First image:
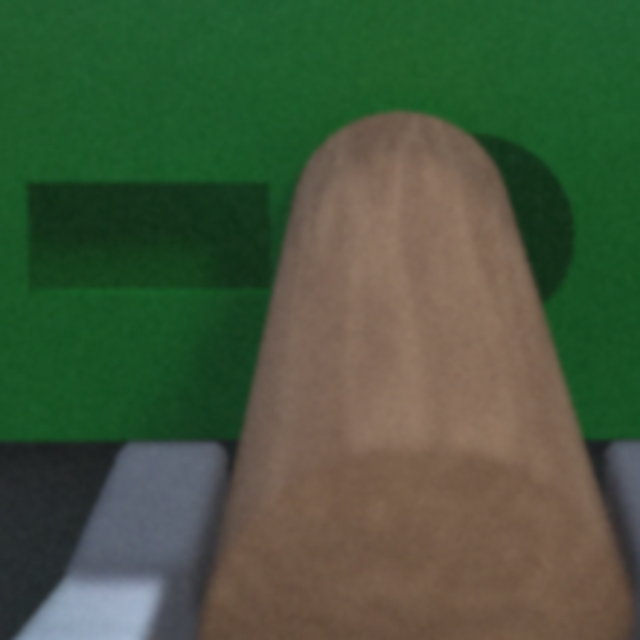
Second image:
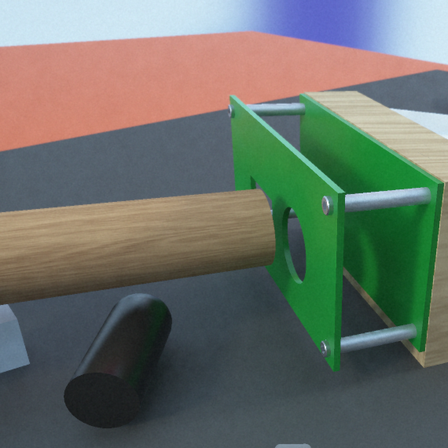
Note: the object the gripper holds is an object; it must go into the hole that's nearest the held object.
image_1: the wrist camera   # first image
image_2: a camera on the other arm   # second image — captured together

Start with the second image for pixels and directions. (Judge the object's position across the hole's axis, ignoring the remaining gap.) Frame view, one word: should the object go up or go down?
down

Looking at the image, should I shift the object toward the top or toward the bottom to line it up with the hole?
Shift it toward the bottom of the image.

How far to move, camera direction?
6 mm toward the camera.
